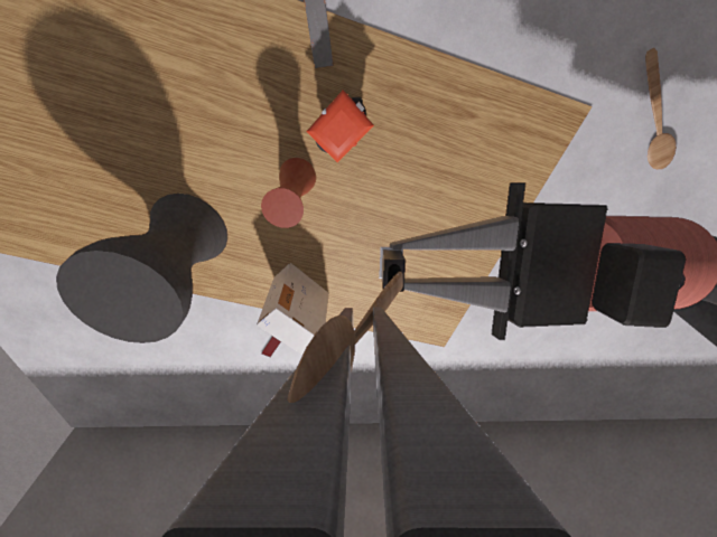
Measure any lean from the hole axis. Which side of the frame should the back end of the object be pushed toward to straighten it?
Right

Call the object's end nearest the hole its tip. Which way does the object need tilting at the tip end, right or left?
Left

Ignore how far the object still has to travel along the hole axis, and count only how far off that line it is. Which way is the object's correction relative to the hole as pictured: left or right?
Left

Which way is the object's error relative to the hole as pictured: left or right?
Right
